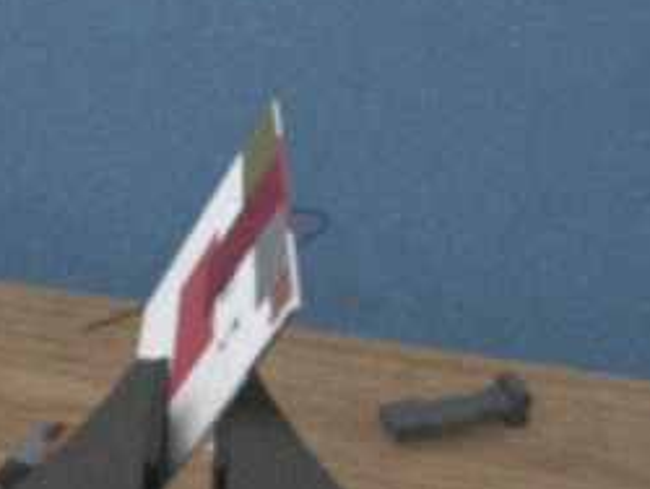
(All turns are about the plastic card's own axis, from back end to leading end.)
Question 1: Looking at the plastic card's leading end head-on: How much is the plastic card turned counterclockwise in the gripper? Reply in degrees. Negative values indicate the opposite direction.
28.3
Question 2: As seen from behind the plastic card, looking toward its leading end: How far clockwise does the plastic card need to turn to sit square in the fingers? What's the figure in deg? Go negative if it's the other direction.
-28.3
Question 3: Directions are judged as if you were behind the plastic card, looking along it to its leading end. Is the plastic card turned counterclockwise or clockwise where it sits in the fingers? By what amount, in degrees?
28.3 deg clockwise
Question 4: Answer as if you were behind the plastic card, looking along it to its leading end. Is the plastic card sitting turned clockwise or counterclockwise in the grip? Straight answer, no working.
clockwise
